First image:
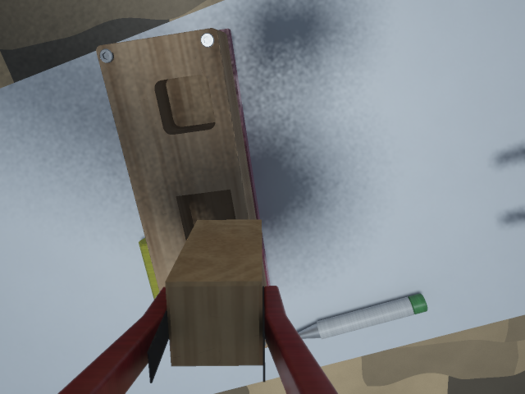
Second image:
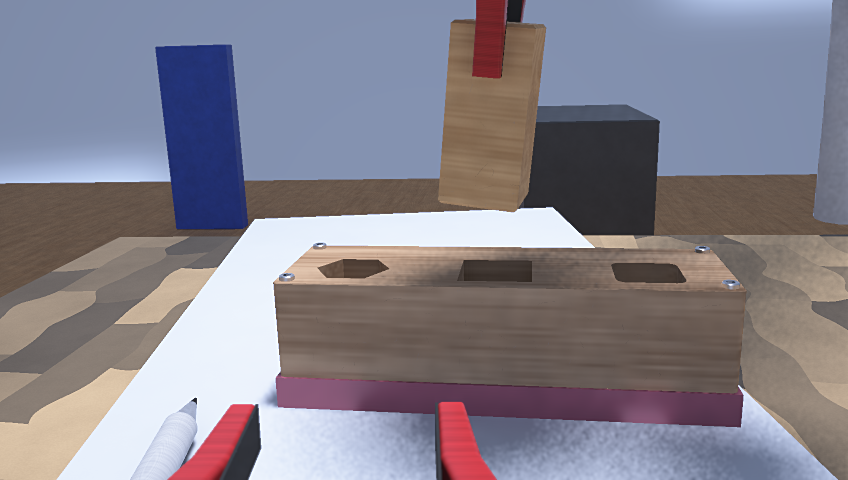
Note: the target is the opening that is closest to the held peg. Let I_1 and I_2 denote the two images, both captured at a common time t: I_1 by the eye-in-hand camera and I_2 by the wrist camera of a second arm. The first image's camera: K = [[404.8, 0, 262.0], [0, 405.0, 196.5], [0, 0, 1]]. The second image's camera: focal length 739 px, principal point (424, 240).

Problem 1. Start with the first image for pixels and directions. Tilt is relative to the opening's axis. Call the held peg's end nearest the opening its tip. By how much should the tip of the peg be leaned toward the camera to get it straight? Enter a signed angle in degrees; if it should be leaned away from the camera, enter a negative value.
6.2°
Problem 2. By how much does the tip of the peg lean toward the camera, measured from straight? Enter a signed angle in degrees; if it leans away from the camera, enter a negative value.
-6.2°
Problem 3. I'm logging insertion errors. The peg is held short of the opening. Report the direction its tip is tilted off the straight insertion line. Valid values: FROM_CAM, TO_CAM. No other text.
FROM_CAM
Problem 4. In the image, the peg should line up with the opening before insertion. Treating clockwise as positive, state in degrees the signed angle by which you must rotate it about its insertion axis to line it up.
-7.6°
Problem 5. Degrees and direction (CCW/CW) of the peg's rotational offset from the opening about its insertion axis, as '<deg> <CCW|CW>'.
7.6 CW
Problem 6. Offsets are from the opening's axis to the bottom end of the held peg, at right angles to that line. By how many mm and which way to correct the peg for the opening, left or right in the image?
17 mm left
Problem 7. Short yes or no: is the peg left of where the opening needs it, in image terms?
No
